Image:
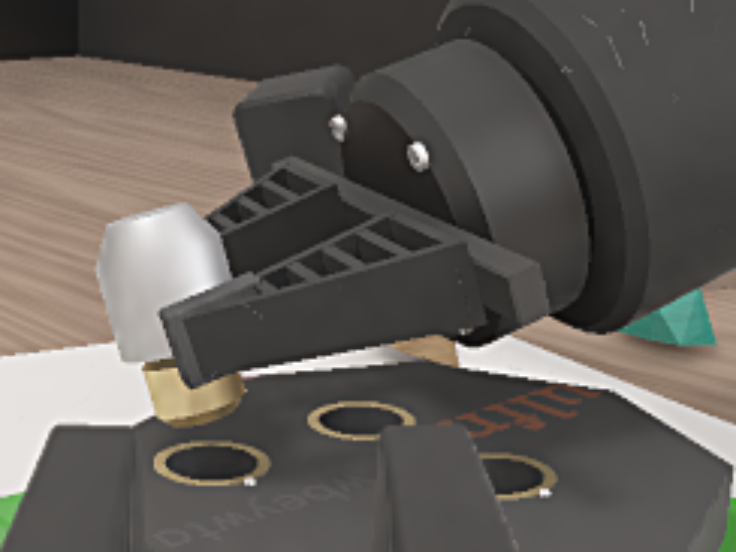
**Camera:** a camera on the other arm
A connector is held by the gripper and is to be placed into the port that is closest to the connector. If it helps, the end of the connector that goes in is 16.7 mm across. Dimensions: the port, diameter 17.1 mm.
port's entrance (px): (211, 462)
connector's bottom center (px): (204, 416)
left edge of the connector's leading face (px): (173, 424)
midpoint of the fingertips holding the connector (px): (149, 326)
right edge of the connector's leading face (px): (235, 407)
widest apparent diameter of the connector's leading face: 64 px
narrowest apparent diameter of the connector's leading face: 14 px
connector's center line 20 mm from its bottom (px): (174, 311)
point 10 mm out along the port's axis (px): (211, 412)
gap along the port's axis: 0.97 cm
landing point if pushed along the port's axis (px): (204, 465)
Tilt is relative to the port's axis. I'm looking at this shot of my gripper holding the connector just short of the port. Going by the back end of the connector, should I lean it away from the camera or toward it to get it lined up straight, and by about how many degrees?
Toward the camera, 8°
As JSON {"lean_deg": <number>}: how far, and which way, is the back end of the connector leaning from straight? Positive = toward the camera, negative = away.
{"lean_deg": -8}
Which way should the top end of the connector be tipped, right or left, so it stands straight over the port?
It should be tipped right.
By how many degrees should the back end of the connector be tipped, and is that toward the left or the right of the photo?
16°, toward the right.
